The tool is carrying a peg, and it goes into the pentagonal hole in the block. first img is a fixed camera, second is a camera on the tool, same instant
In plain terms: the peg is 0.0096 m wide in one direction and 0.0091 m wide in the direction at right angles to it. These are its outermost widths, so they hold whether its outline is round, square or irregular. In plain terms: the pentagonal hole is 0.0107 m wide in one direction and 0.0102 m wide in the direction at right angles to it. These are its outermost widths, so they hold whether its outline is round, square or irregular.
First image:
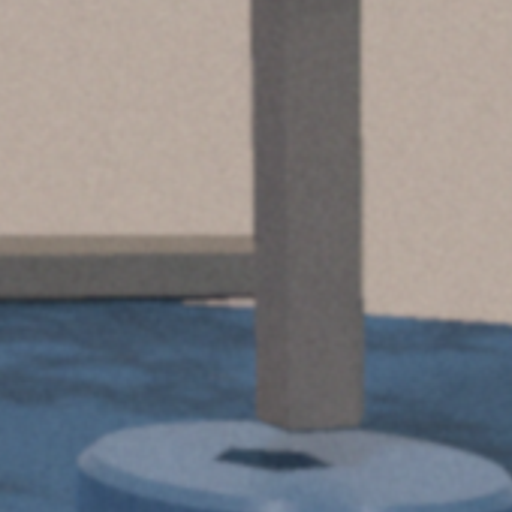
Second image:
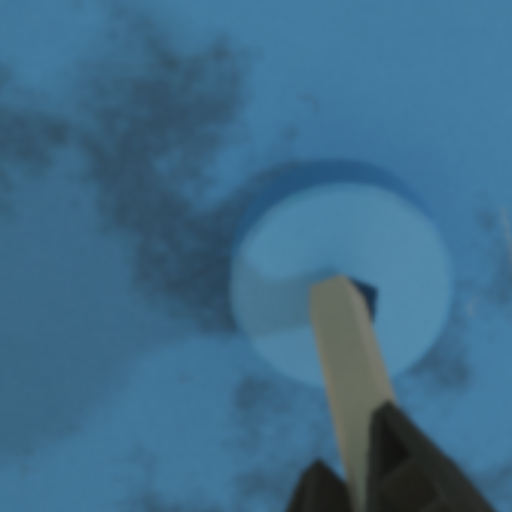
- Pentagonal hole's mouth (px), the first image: [271, 459]
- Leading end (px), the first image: [314, 424]
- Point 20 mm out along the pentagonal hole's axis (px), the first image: [289, 230]
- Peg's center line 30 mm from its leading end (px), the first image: [310, 78]
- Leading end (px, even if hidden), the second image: [333, 298]
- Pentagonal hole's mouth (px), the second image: [350, 304]
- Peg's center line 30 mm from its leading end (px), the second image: [358, 392]
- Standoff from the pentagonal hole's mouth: 3 mm
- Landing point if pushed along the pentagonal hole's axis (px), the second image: [332, 291]
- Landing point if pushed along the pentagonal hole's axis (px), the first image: [311, 458]
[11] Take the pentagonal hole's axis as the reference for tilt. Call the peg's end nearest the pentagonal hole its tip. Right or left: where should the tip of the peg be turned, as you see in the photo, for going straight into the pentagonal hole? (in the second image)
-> right
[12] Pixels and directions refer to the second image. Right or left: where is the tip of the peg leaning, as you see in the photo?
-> left
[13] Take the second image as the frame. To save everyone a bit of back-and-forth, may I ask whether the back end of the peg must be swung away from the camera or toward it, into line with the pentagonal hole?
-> Toward
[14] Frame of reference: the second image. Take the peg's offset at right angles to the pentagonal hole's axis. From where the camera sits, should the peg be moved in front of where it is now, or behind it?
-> behind
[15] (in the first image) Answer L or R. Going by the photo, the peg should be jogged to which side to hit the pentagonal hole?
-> L
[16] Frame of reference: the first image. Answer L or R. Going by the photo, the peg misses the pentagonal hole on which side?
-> R
